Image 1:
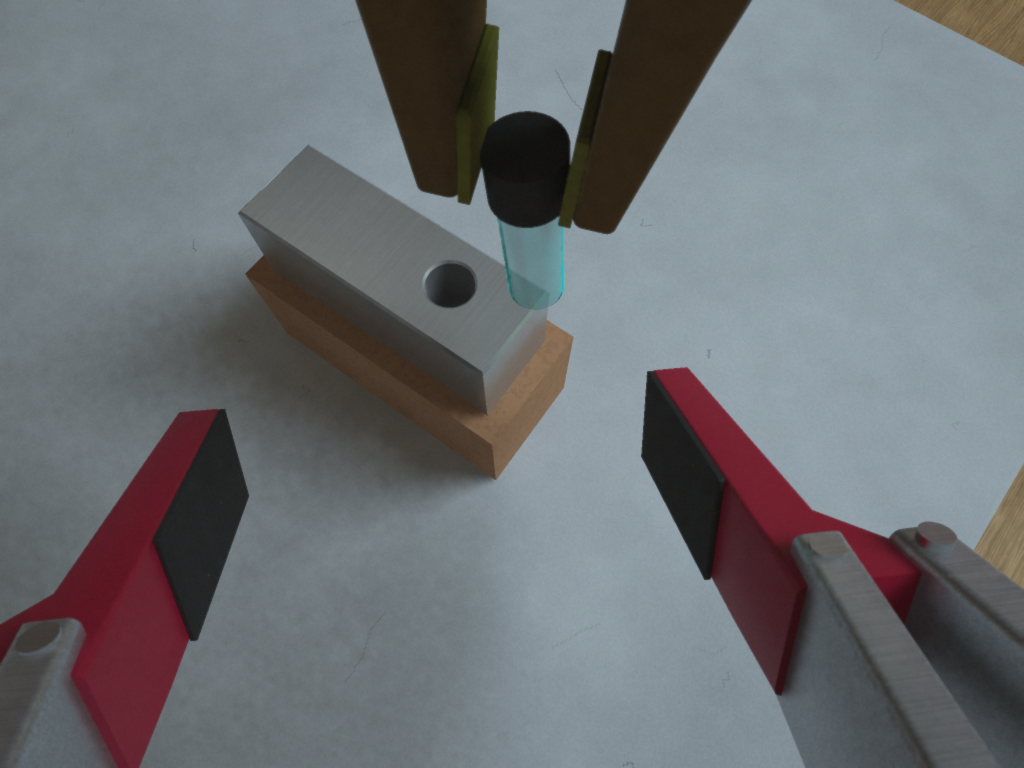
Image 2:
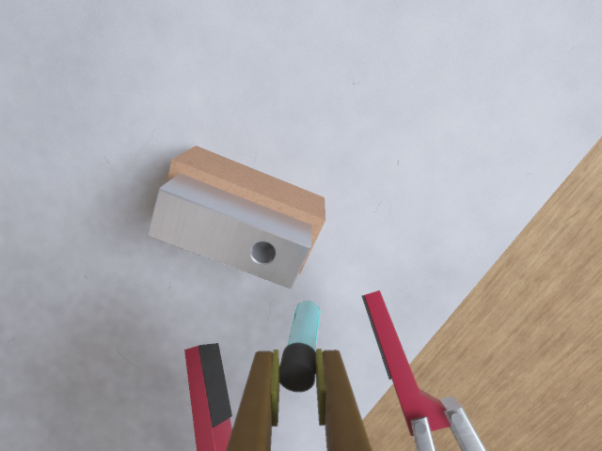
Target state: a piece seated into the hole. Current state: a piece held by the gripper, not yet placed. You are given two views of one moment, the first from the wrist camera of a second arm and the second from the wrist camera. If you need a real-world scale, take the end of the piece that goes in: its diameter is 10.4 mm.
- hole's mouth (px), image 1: (449, 283)
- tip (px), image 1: (536, 287)
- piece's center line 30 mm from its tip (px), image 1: (527, 181)
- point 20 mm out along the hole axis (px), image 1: (441, 234)
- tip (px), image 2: (308, 309)
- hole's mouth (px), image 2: (263, 253)
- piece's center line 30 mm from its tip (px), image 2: (299, 362)
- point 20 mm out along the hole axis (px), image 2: (256, 274)
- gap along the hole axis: 28 mm
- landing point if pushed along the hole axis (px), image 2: (309, 275)
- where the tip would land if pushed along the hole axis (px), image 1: (532, 349)
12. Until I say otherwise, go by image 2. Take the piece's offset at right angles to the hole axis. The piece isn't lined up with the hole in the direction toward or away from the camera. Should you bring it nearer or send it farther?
Nearer
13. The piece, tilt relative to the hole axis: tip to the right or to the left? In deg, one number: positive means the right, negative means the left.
4.4
